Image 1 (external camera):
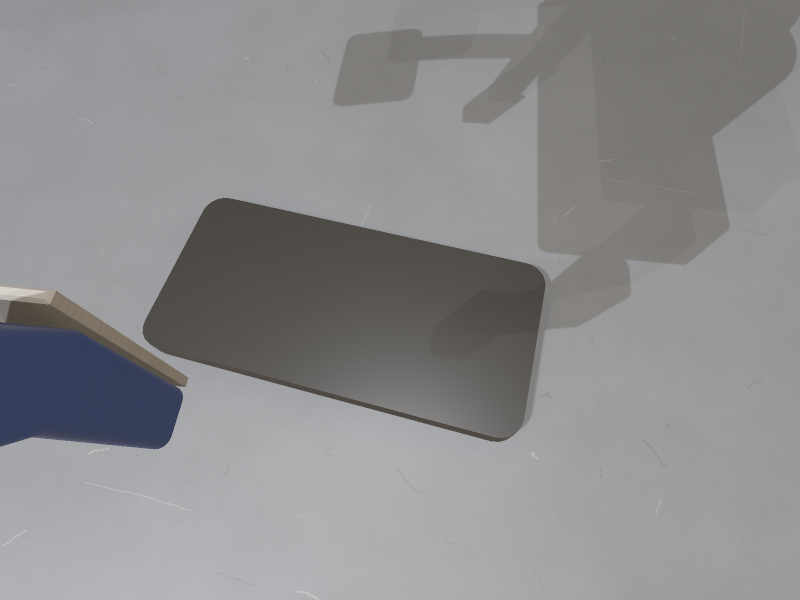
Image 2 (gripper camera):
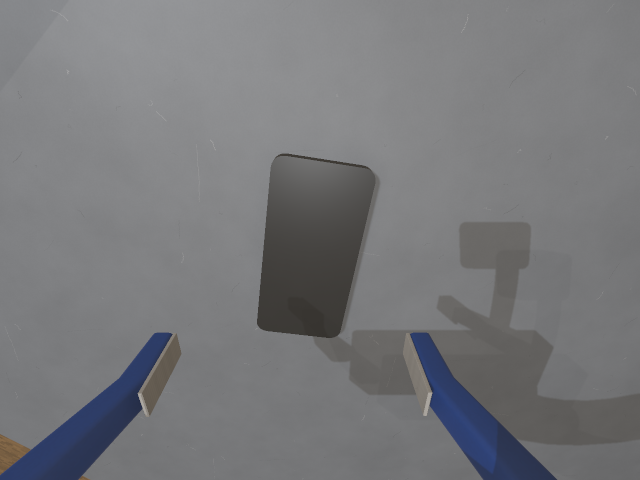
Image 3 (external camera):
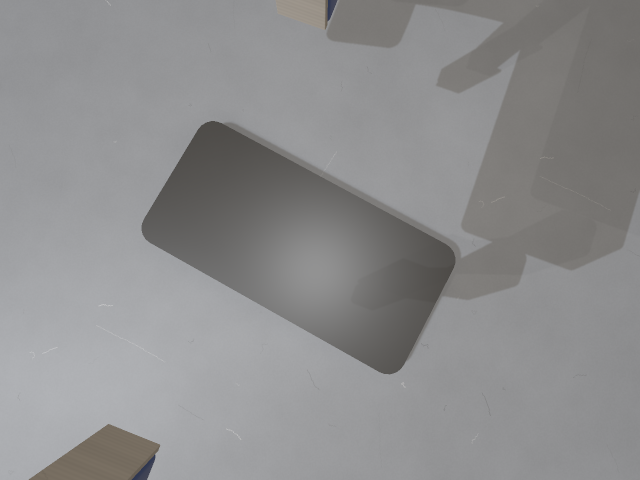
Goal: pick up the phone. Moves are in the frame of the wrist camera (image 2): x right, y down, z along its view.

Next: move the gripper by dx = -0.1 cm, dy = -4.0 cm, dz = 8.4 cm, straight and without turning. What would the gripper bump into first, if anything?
Nothing

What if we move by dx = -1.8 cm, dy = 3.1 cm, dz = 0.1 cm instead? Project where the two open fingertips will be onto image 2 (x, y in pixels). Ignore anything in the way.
[140, 412] and [363, 412]

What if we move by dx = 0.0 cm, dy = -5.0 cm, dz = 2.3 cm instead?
[199, 230] and [392, 231]
